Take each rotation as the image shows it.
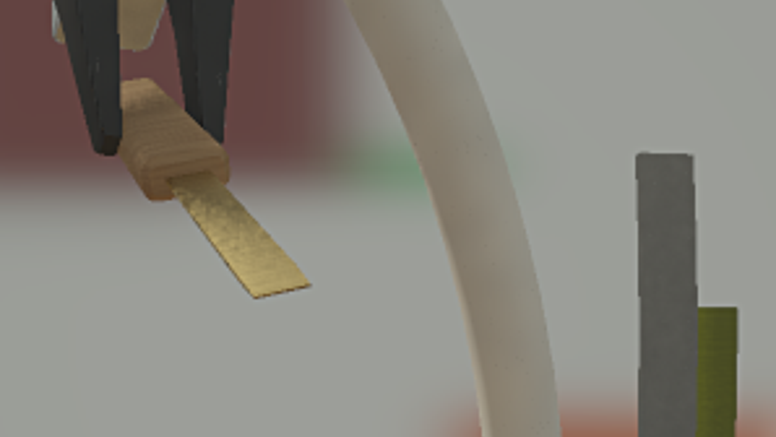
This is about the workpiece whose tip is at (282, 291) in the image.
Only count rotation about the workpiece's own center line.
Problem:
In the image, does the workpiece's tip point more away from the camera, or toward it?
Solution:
Toward

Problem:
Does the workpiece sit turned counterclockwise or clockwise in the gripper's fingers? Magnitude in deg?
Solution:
Counterclockwise, 17°
